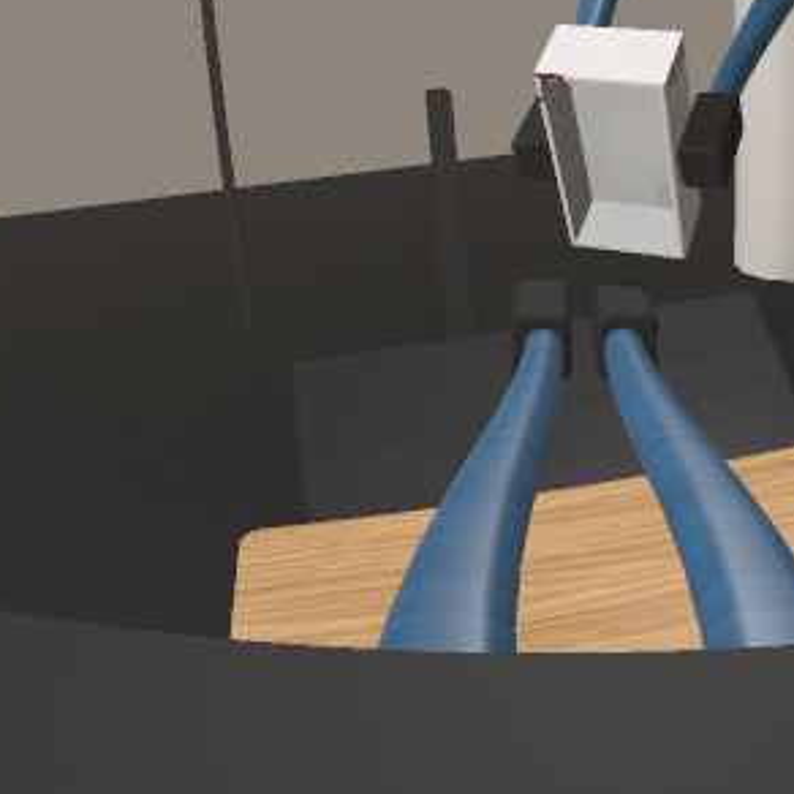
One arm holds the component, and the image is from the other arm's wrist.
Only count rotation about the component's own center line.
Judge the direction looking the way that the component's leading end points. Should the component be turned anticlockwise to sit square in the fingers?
No
